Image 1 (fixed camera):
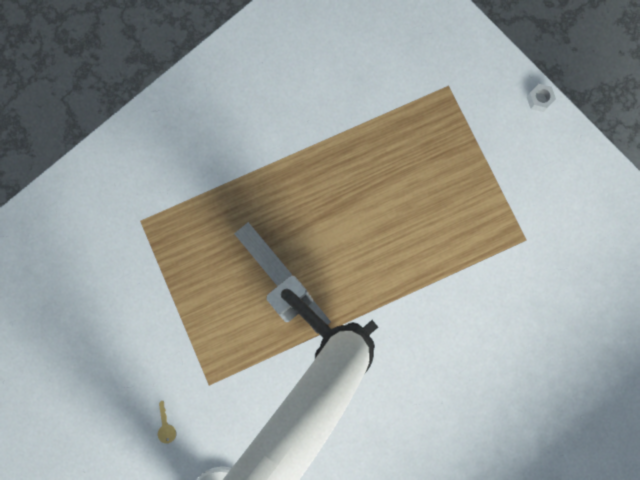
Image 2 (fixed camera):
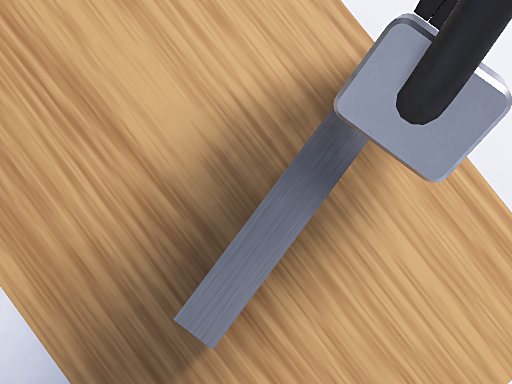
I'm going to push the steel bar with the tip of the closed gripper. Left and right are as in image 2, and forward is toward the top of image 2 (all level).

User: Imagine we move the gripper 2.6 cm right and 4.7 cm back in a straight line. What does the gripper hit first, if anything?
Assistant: Nothing
